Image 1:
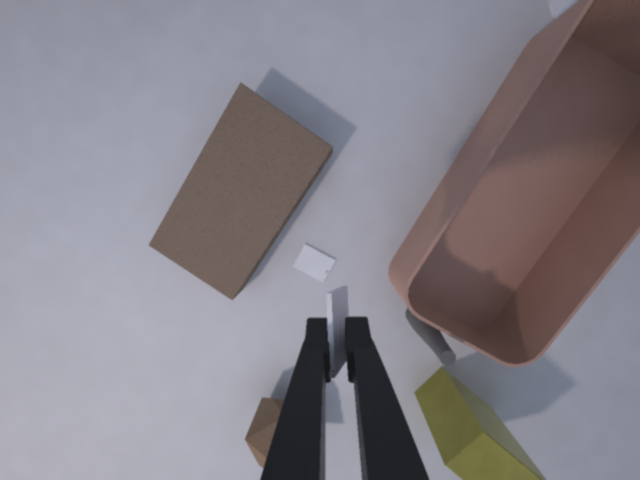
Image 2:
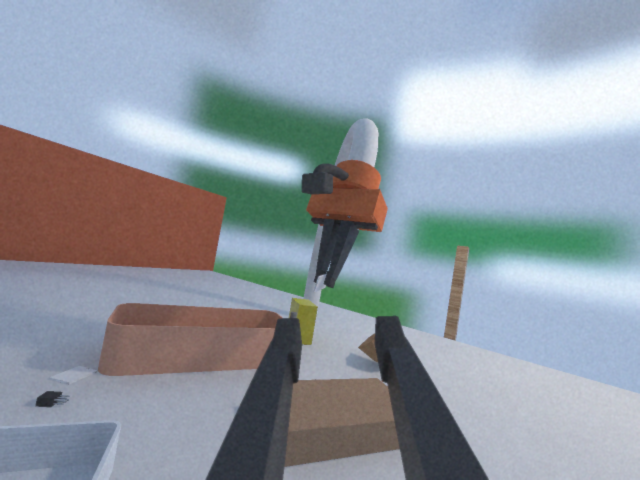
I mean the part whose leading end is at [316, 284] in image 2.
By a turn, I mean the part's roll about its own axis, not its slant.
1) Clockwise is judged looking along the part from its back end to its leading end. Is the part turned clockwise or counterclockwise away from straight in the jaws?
counterclockwise
